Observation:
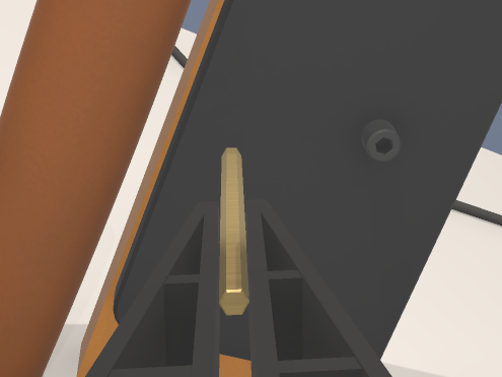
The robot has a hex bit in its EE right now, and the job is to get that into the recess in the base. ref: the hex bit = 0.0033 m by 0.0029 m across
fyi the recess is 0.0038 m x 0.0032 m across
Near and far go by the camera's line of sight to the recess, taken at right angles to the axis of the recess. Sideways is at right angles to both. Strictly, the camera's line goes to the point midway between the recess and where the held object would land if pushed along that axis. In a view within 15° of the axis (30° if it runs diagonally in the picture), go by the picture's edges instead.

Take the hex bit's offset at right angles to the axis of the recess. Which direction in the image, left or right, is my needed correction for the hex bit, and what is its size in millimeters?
Right, 26.5 mm
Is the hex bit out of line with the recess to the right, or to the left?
left
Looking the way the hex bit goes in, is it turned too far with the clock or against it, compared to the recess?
Against it
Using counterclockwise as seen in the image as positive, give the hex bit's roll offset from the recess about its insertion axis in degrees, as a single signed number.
21
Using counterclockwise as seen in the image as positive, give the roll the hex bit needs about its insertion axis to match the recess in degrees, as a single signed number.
-21
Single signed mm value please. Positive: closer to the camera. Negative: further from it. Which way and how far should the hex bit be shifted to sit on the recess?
-18.7
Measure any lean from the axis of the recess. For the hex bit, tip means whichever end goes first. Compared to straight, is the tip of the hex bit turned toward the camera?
No
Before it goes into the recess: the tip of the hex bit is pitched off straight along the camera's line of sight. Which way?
Away from the lens
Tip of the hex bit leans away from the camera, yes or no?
Yes
